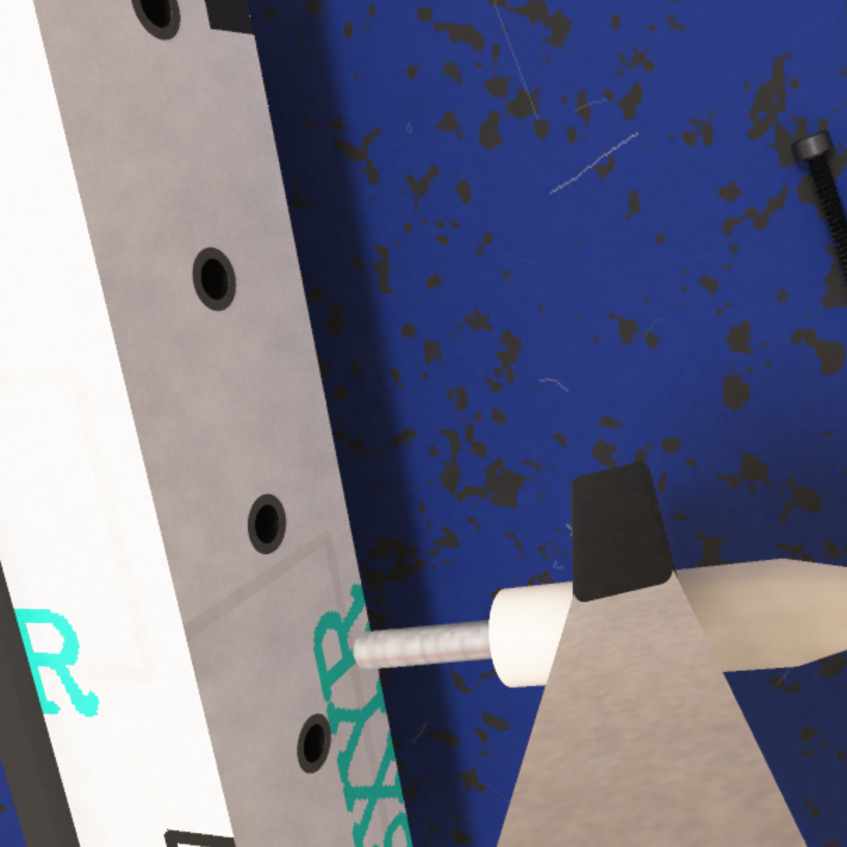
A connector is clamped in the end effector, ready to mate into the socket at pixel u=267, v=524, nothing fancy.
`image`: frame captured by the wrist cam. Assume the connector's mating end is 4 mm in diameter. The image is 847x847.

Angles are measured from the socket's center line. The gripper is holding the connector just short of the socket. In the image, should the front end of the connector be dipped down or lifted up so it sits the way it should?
up
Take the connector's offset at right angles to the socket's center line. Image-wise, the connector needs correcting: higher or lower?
Higher
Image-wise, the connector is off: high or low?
Low
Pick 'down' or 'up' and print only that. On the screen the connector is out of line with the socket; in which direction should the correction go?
up
